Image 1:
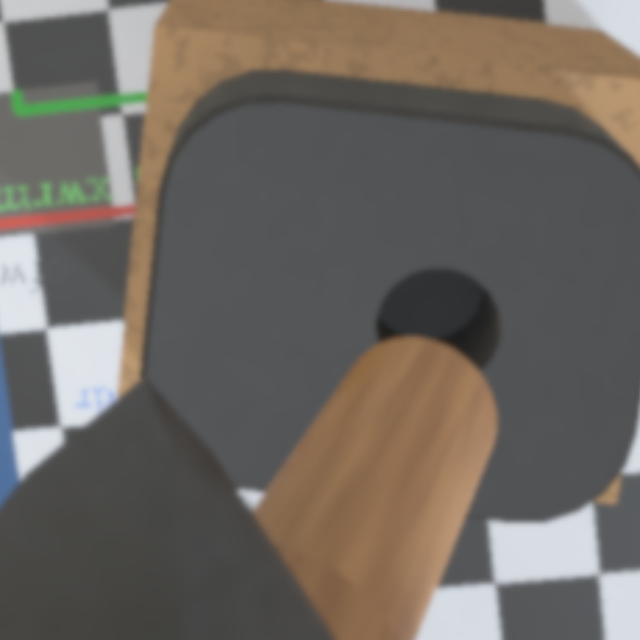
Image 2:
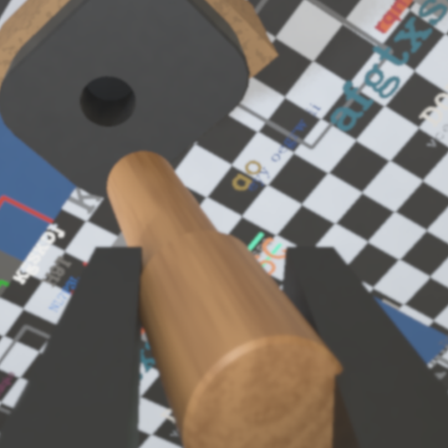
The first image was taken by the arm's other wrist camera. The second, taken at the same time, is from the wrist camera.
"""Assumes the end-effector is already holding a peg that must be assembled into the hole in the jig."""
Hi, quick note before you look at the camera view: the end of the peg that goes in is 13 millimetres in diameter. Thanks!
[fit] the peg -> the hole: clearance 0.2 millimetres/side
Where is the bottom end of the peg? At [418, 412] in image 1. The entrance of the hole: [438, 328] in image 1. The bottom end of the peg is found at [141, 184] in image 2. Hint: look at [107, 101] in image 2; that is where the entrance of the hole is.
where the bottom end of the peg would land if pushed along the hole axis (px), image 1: [388, 275]
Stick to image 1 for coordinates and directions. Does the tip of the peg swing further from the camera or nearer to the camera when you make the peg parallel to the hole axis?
nearer
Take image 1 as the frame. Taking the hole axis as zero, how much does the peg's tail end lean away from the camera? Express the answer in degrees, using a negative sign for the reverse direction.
-4
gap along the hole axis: 36.3 mm
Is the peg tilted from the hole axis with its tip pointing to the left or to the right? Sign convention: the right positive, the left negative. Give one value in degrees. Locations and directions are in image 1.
+16
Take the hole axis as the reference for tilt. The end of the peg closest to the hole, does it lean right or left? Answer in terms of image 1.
It leans right.
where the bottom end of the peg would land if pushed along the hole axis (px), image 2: [141, 99]
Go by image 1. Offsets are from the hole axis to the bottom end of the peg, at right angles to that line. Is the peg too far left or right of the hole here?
left
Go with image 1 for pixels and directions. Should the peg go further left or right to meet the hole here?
right
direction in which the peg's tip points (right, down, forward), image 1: [0.34, -0.13, 0.93]
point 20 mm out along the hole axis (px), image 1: [459, 402]
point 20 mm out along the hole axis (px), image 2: [103, 143]
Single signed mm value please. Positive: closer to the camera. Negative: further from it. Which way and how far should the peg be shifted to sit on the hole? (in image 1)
-7.1
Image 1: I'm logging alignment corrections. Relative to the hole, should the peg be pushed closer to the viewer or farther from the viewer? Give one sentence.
It should be pushed farther from the viewer.
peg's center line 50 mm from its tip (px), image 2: [223, 335]
